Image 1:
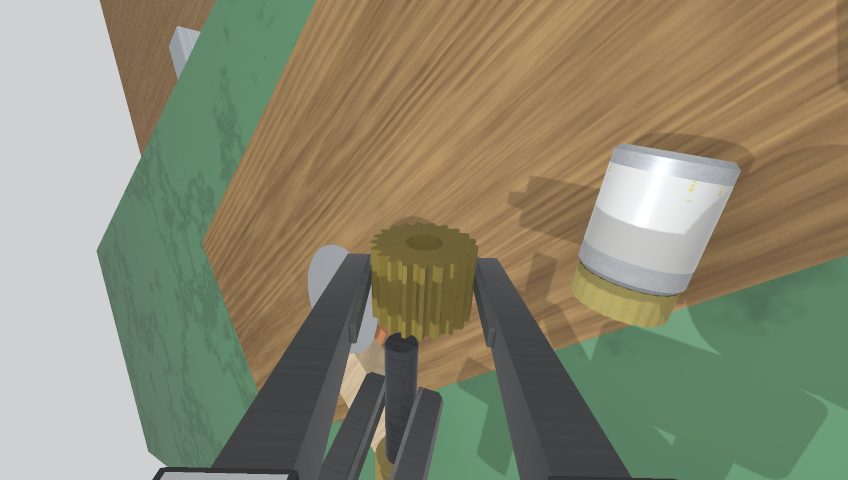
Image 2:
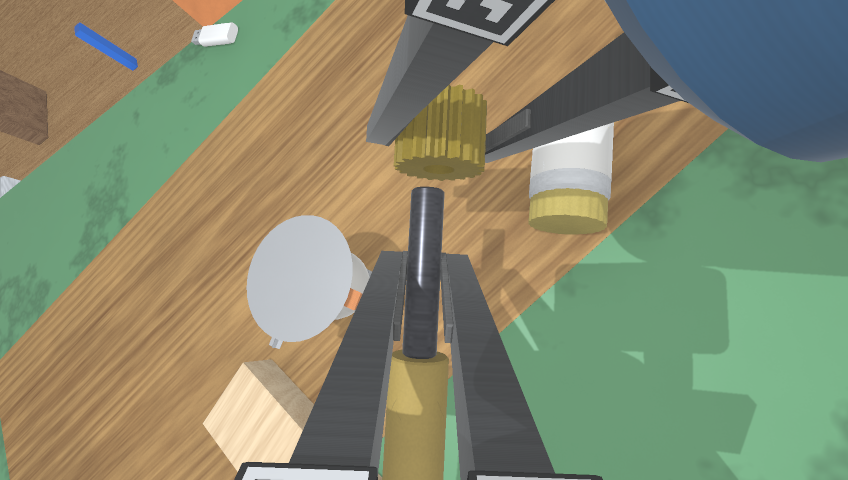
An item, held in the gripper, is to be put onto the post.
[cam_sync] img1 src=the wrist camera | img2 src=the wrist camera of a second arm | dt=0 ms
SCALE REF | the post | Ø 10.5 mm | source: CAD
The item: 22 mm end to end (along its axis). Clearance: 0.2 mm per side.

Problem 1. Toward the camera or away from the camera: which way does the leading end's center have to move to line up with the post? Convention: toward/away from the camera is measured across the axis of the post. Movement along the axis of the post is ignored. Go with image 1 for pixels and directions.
toward
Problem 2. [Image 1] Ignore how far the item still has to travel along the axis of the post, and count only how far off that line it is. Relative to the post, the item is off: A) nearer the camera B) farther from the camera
B
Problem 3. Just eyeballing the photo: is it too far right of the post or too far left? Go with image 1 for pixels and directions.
It's too far right.
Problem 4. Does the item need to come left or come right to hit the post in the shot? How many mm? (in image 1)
Left, 5.8 mm
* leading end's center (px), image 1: (421, 307)
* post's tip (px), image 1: (401, 341)
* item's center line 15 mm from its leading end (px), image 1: (423, 265)
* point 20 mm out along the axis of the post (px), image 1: (402, 286)
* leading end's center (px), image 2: (438, 169)
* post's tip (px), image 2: (428, 189)
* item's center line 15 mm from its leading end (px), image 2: (441, 126)
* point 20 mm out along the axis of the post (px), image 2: (431, 128)
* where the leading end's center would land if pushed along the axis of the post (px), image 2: (437, 195)
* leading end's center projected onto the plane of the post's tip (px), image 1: (420, 330)
